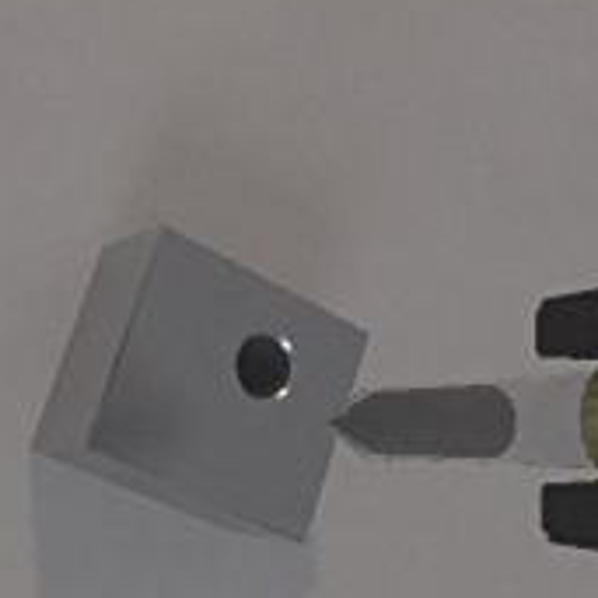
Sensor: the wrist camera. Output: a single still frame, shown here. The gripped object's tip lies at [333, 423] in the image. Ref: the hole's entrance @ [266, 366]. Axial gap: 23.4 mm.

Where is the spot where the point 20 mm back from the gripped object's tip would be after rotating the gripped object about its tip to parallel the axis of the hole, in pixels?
[429, 422]
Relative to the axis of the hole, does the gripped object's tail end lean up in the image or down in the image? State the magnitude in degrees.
0.2° up
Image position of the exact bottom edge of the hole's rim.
[267, 398]
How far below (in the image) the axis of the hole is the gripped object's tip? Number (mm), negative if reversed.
10
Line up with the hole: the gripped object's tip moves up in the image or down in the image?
up
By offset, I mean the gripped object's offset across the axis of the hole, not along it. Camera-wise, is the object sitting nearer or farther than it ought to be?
nearer
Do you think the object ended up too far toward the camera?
Yes
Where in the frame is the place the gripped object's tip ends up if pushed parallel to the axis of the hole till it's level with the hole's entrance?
[248, 424]
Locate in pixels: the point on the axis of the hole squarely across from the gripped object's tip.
[353, 357]
